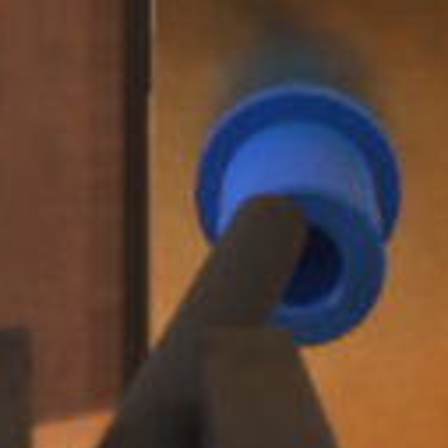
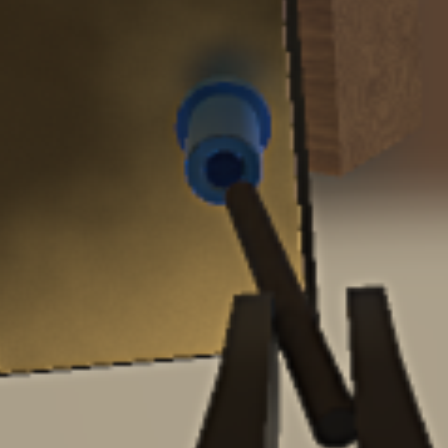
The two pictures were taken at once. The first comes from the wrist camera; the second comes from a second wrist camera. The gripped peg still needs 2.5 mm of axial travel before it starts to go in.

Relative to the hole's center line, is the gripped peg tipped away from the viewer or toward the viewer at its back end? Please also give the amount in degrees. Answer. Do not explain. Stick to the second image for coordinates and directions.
0.7 degrees toward
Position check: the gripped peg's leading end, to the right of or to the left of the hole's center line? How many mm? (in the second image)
2.4 mm right
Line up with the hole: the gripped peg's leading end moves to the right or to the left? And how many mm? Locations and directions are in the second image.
2.4 mm left
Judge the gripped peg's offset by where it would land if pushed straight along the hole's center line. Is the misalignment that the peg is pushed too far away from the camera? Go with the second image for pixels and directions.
Yes
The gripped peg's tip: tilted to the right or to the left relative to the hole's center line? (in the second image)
left
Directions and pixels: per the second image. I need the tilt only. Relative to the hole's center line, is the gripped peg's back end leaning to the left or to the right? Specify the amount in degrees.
7.4 degrees right
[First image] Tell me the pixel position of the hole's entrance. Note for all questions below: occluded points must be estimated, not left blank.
[300, 268]
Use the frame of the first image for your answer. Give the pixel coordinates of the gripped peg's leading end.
[268, 229]
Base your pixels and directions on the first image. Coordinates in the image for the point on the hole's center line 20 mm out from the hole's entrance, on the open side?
[305, 362]
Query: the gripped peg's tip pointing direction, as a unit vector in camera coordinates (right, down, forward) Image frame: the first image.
[0.19, -0.33, 0.92]
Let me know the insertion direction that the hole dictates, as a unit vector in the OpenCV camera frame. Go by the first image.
[0.06, -0.33, 0.94]
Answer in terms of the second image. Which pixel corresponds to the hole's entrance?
[223, 171]
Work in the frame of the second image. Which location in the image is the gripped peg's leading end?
[241, 196]
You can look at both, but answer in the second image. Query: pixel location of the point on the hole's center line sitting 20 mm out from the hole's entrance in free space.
[223, 225]
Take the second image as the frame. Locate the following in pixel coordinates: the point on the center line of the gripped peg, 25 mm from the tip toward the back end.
[270, 267]
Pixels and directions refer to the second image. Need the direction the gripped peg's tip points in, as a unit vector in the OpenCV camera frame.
[-0.22, -0.48, 0.85]
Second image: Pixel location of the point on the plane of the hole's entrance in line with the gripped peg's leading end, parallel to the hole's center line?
[240, 190]
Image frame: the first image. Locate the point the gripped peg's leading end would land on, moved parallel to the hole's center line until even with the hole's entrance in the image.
[268, 219]
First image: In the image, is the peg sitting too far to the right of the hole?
No
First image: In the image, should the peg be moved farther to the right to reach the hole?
Yes
